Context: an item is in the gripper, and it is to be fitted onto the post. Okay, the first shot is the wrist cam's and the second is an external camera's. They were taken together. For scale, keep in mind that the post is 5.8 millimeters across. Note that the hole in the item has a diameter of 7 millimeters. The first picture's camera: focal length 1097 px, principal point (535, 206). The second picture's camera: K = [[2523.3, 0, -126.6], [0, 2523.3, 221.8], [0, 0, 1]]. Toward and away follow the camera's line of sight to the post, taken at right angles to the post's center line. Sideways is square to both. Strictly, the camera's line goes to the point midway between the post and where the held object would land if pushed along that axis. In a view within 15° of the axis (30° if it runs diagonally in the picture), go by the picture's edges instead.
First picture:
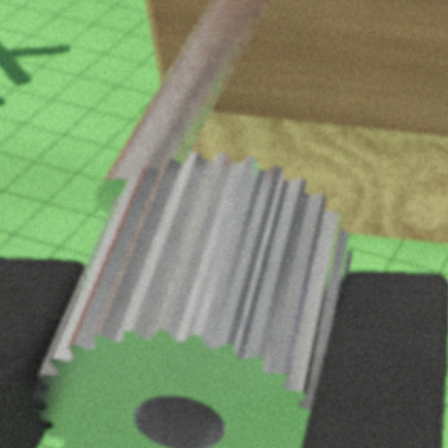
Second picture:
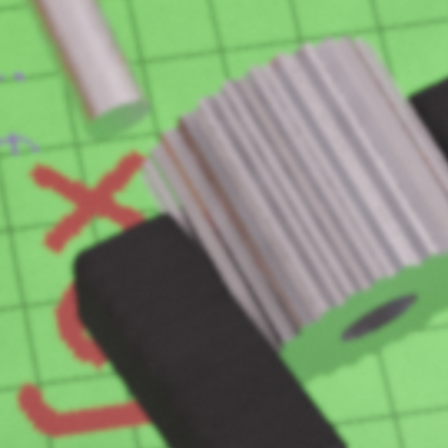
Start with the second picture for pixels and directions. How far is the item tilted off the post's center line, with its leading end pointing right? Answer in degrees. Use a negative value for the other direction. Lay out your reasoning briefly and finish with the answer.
Leading end at (257, 115)
20 mm back along its center line: (378, 317)
If it were straight, that would be at (361, 322)
The difference has a component of 17.9 px right
At about 12.63 px/mm, that's 17.9 / 12.63 = 1.4 mm
Its tail end leans asin(1.4 / 20) = 4° that way, so its leading end points left
So: -4

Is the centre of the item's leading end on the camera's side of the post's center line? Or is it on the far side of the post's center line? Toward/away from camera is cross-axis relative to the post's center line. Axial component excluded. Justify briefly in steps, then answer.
The second picture: leading end at (257, 115), post at (118, 119)
The first picture: leading end at (233, 244), post at (127, 202)
Let g be the gap along the axis, d the offset away from the second picture's camera, and s the offset to the right in the second picture
s ≈ 10.4 mm
In the second picture it looks 4.6 mm out along the axis: 0.92 g + 0.39 d - 0.01 s = 4.6
In the first picture it looks 9.9 mm across the axis (right is positive): 0.73 d + 0.69 s = 9.9
Solving: g = 3.5 mm, d = 3.7 mm
So: Far side

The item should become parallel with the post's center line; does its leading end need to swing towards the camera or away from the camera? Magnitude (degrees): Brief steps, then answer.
If it were straight, the item would be seen about 68° from end-on
It's seen about 71° from end-on
Its tail end leans 71 - 68 = 3° away from the camera, so its leading end points towards the camera
So: Away, 3°
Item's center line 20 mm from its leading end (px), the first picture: (179, 423)
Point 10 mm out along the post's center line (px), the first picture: (85, 276)
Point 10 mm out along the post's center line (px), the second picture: (167, 222)
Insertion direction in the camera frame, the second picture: [-0.36, -0.85, 0.39]
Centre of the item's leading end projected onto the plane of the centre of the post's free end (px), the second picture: (239, 79)
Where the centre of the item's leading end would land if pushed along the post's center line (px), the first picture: (244, 219)
